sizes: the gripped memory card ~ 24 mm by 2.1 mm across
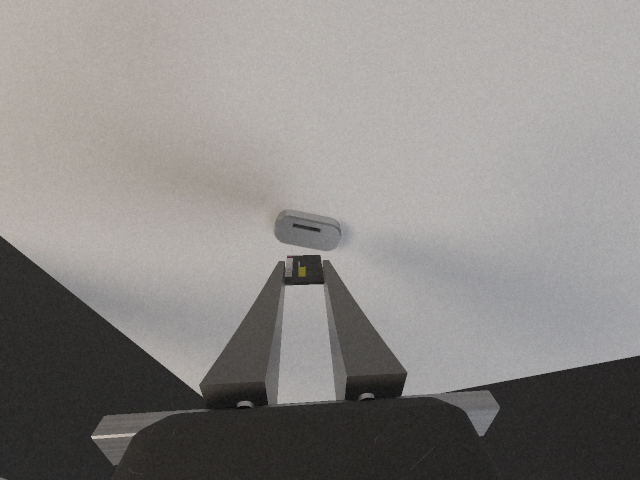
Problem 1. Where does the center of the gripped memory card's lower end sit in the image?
[303, 256]

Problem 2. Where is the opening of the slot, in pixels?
[306, 228]

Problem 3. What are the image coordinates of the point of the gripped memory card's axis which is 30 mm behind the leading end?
[304, 281]

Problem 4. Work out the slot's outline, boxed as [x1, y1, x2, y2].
[292, 223, 321, 232]

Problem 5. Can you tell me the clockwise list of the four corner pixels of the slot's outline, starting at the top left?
[292, 223], [321, 229], [320, 232], [292, 226]

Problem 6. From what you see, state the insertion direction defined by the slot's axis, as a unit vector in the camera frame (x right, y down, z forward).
[0.01, -0.51, 0.86]

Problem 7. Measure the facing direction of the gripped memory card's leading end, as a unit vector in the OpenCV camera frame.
[-0.07, -0.45, 0.89]

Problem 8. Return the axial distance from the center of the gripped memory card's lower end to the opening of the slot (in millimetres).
44.4 mm

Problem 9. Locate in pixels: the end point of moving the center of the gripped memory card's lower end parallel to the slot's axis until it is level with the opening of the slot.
[307, 227]

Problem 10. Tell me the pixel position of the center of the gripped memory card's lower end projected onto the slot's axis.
[303, 257]

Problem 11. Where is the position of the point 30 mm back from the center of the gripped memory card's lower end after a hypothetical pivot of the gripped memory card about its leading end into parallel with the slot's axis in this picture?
[300, 284]

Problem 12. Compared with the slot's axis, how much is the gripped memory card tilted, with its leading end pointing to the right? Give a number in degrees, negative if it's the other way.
-4

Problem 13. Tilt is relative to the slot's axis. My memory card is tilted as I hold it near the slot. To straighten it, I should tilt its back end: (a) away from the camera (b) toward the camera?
a

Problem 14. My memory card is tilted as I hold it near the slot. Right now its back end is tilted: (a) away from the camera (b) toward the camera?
b

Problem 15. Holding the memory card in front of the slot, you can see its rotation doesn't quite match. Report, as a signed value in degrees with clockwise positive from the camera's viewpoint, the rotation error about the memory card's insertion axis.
-12 degrees
